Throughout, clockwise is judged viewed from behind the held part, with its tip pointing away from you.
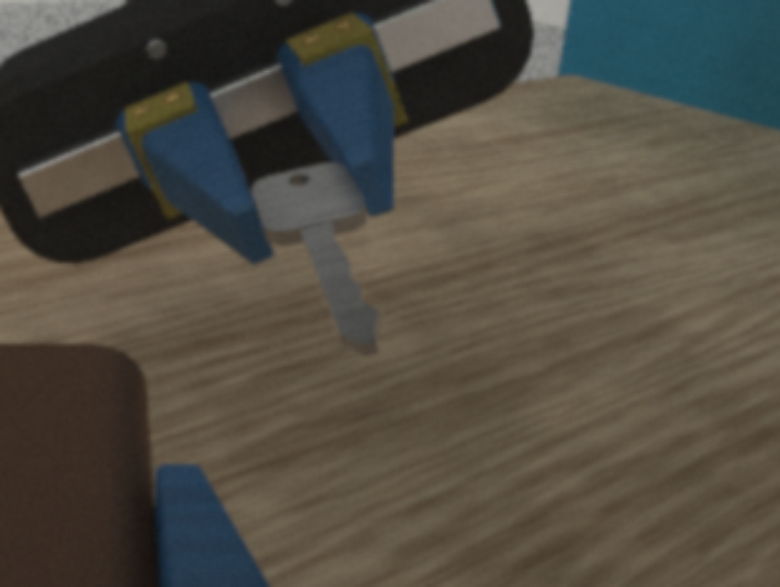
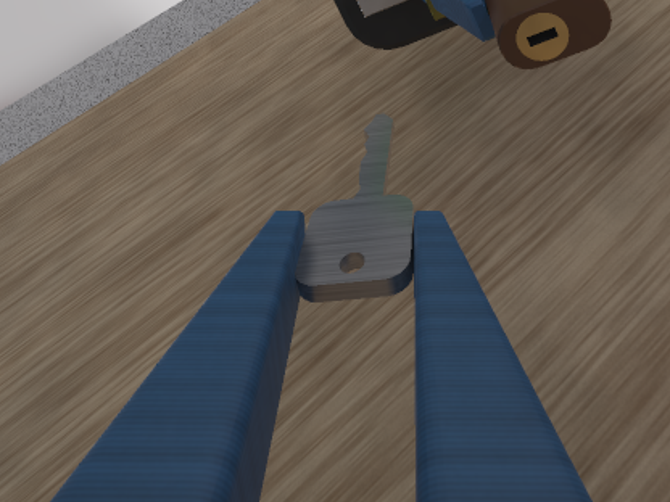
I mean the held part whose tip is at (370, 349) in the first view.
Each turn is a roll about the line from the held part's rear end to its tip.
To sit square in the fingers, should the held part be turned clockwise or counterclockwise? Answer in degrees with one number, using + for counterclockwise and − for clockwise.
-9
